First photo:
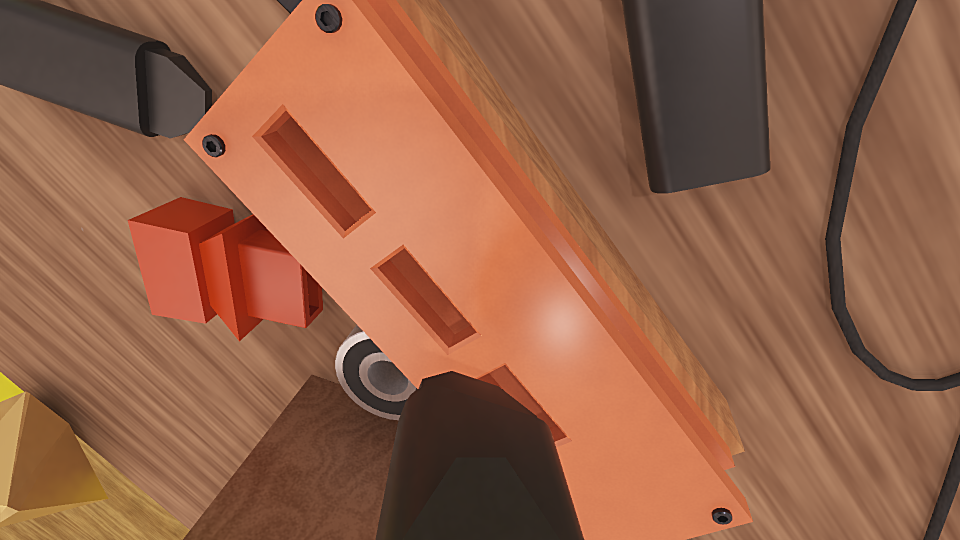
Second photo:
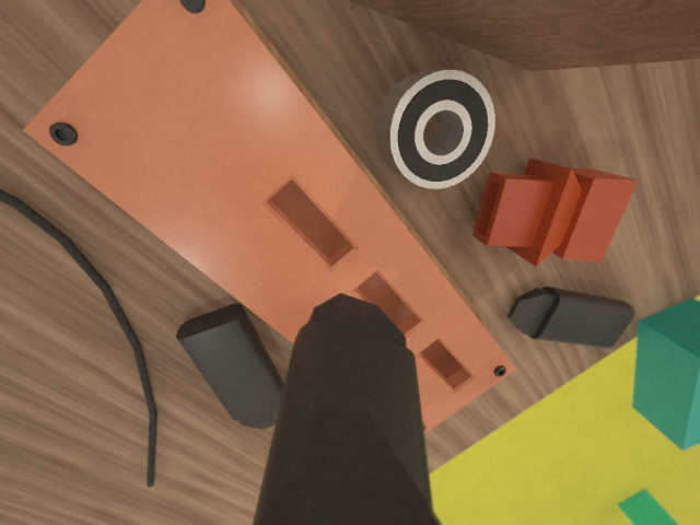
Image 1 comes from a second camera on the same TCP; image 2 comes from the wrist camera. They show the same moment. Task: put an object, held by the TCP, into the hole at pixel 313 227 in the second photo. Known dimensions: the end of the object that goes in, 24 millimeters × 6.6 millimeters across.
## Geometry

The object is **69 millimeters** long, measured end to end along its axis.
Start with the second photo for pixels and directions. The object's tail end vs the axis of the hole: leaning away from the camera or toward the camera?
away
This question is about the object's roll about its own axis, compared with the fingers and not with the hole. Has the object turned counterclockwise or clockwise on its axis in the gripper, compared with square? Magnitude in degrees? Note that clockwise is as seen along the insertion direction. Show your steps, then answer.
Across its tip, its midline runs from (338, 296) to (375, 308)
Square in the fingers, that would run from (337, 302) to (377, 303)
So it's rolled about 22° clockwise
=> clockwise, 22°
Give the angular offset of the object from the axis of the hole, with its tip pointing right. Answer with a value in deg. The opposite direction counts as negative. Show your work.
Tip at (357, 302)
30 mm back along its center line: (352, 403)
If it were straight, that would be at (389, 383)
The difference has a component of 42.8 px left
At about 5.02 px/mm, that's 42.8 / 5.02 = 8.5 mm
Its tail end leans asin(8.5 / 30) = 16° that way, so its tip points right
=> 16
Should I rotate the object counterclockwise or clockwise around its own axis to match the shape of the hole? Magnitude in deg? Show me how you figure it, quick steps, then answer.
Across its tip, its midline runs from (338, 296) to (375, 308)
Matched to the hole, that would run from (344, 290) to (369, 314)
So it's rolled about 30° counterclockwise
=> clockwise, 30°
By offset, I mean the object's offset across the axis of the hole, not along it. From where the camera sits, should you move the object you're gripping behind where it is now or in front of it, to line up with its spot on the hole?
In front
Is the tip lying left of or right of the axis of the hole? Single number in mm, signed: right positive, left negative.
4.2
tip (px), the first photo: (472, 384)
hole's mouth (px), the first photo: (521, 411)
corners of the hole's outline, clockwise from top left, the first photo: (475, 381), (504, 367), (566, 439), (537, 451)
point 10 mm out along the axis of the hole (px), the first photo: (516, 441)
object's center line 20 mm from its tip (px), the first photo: (476, 443)
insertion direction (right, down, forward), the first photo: [0.20, -0.44, 0.88]
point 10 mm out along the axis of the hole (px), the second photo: (317, 240)
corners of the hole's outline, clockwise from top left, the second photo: (266, 203), (292, 179), (355, 249), (331, 268)
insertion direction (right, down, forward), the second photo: [-0.20, -0.44, 0.88]
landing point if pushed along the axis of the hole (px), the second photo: (348, 280)
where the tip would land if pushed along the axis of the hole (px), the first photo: (483, 349)
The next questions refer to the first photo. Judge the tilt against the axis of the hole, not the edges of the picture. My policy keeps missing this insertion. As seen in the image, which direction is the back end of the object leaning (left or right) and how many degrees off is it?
Right, 12 degrees
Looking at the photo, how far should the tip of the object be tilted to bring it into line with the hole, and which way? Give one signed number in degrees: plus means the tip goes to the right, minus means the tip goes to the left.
12°
